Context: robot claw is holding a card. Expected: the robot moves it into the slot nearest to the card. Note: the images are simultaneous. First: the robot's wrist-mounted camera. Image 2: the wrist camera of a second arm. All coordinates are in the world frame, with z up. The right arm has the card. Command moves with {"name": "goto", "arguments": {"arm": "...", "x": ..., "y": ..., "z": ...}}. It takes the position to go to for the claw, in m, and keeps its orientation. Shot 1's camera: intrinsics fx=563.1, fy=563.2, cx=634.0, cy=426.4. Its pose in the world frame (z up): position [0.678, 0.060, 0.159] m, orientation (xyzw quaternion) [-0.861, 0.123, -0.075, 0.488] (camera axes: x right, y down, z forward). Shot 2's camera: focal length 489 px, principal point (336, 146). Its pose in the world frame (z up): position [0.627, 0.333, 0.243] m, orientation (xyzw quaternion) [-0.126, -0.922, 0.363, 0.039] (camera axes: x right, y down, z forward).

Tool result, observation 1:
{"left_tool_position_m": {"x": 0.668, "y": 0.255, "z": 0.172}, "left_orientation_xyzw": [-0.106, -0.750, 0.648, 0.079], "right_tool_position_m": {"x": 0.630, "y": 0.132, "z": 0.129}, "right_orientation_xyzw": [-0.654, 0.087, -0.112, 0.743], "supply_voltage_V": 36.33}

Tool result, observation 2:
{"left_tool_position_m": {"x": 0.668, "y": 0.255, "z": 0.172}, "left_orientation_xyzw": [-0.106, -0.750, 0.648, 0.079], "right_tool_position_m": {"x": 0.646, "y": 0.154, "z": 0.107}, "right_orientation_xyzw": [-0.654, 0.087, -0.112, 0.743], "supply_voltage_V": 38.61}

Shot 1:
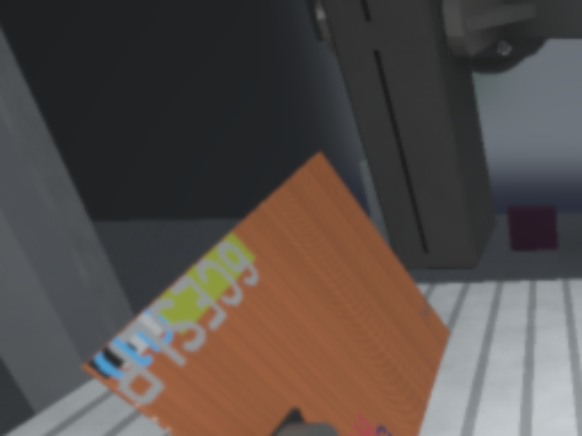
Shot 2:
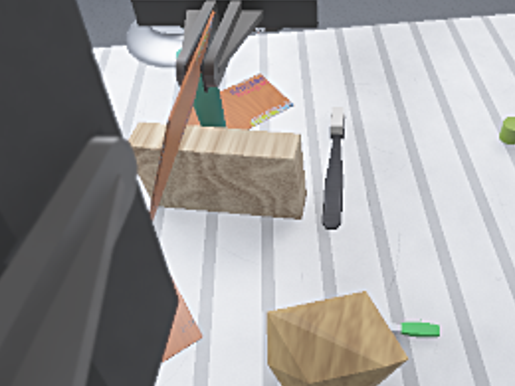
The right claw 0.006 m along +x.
{"name": "goto", "arguments": {"arm": "right", "x": 0.652, "y": 0.154, "z": 0.107}}
